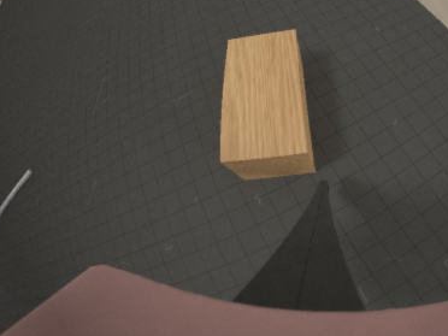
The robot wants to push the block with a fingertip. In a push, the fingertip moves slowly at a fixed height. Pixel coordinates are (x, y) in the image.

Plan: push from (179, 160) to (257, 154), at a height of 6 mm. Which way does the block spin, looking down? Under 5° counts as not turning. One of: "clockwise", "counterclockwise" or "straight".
counterclockwise
